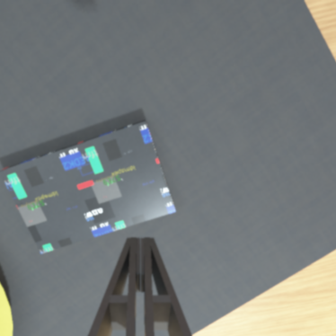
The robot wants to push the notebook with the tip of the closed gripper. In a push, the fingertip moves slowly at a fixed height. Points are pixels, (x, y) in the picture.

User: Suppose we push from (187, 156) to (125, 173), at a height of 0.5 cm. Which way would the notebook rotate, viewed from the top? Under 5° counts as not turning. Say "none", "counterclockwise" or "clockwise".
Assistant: none
